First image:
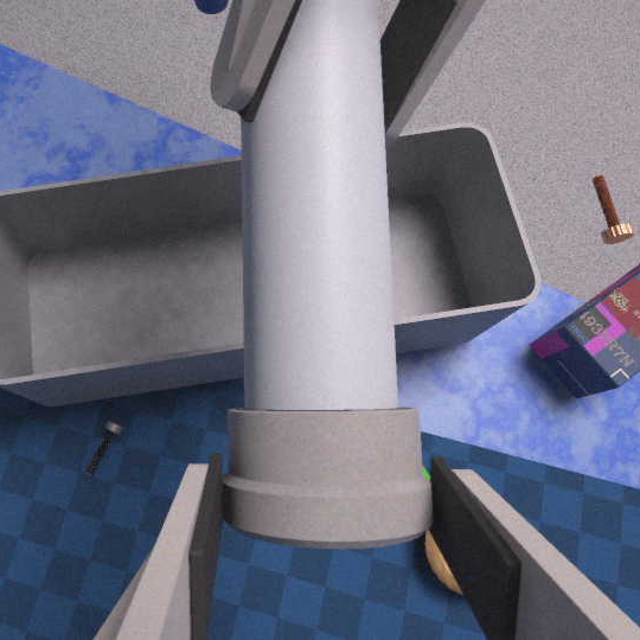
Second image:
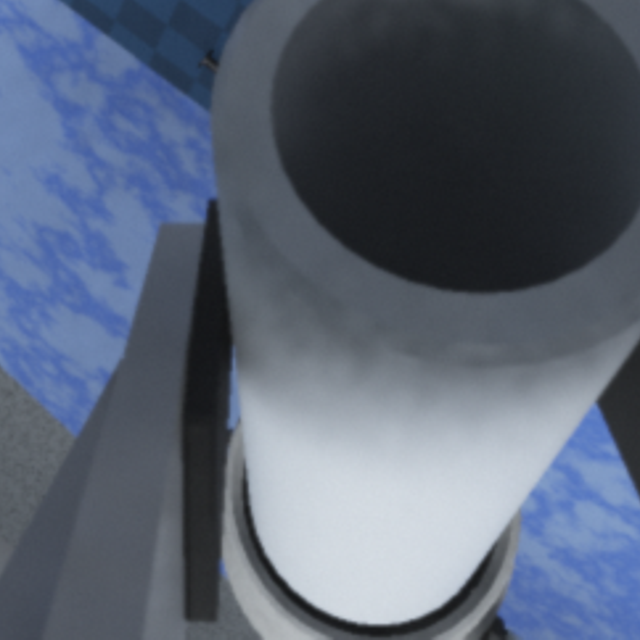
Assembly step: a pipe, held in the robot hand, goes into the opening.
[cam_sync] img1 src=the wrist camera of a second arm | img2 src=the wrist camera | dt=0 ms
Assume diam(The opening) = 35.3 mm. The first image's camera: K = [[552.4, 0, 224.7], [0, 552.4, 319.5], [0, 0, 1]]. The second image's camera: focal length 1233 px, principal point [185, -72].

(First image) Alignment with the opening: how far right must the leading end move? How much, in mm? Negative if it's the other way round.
0.2
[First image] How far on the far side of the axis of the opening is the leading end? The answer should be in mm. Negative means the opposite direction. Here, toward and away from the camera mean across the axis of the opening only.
-0.1
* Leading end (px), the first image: [319, 407]
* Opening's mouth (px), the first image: [320, 408]
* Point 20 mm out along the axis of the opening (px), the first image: [317, 317]
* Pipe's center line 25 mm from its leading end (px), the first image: [316, 294]
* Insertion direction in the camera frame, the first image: [0.01, 0.99, -0.13]
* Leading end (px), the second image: [368, 488]
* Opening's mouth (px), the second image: [370, 489]
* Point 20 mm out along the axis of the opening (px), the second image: [379, 452]
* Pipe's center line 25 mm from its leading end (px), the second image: [380, 441]
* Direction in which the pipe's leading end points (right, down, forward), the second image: [0.07, 0.59, 0.80]
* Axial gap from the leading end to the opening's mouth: 0.2 mm
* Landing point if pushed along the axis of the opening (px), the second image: [368, 488]
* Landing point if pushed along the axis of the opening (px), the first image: [319, 408]
